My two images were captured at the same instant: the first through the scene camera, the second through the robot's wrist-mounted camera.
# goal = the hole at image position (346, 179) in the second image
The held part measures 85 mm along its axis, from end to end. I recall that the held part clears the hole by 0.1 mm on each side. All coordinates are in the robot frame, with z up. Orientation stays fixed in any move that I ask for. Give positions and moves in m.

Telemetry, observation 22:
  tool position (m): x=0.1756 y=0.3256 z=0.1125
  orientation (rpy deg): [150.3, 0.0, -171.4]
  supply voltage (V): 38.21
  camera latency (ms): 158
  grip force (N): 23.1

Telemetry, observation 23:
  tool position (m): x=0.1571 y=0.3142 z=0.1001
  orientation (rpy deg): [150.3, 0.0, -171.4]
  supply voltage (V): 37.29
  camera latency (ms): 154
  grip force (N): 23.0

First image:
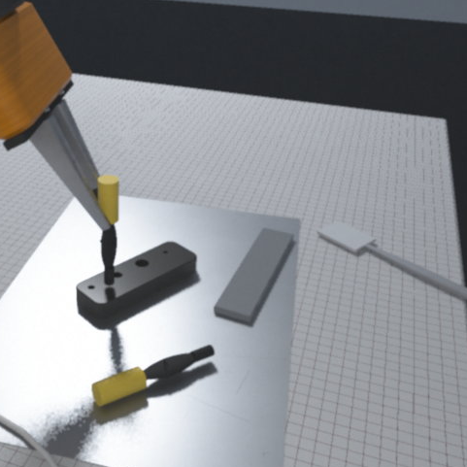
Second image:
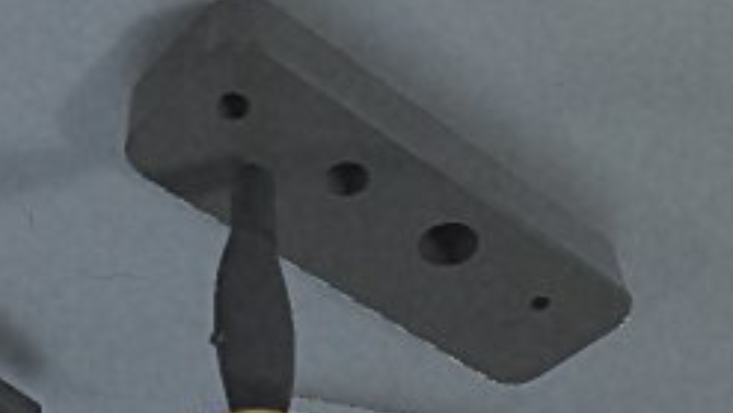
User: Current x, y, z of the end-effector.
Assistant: x=0.1571 y=0.3142 z=0.1001

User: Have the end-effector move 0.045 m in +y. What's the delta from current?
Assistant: x=0.0000 y=0.0450 z=0.0000

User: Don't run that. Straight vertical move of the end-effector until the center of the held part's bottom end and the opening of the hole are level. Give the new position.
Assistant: x=0.1571 y=0.3142 z=0.0966

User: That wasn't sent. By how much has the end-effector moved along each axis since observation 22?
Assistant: x=-0.0185 y=-0.0114 z=-0.0124
